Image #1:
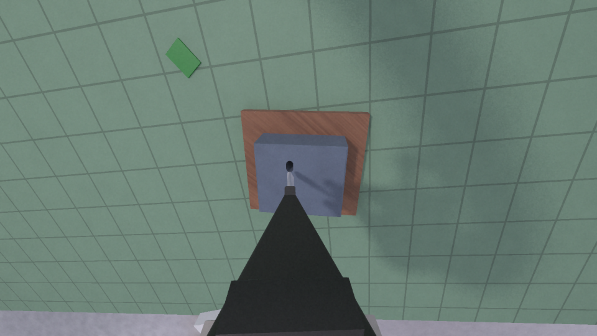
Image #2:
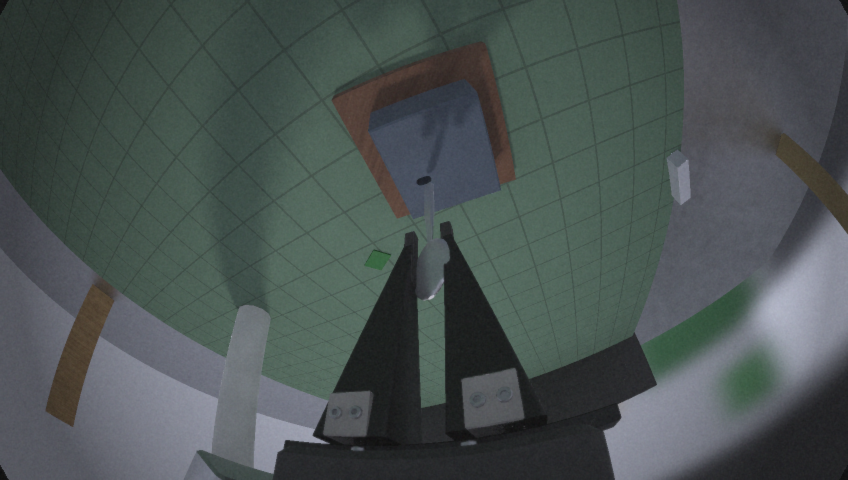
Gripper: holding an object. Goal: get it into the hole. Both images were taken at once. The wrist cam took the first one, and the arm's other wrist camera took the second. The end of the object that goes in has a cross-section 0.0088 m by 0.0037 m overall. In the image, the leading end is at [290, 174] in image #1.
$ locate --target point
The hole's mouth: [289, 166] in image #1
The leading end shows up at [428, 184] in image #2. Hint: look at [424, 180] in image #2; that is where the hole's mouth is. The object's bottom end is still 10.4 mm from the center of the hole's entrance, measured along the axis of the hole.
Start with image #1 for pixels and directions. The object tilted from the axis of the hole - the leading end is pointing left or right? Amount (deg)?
Left, 7°
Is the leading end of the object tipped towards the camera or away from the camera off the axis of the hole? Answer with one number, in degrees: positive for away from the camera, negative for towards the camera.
6
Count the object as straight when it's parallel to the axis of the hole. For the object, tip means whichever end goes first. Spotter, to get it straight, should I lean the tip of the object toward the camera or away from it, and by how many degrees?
Toward the camera, 6°
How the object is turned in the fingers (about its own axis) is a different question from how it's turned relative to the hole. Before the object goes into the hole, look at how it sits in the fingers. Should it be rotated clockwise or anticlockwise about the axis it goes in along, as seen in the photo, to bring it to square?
It should be rotated clockwise.
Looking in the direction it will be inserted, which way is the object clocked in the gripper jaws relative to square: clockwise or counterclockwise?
Counterclockwise
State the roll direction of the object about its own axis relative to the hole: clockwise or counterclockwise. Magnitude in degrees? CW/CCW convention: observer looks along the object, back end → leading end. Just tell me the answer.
Counterclockwise, 28°
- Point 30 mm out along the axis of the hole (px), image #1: [285, 180]
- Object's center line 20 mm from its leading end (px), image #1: [290, 182]
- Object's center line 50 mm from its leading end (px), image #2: [429, 221]
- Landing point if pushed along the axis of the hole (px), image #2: [427, 177]
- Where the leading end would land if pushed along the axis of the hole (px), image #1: [291, 169]
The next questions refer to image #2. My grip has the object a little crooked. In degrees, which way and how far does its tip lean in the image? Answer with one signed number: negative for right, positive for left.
-5°
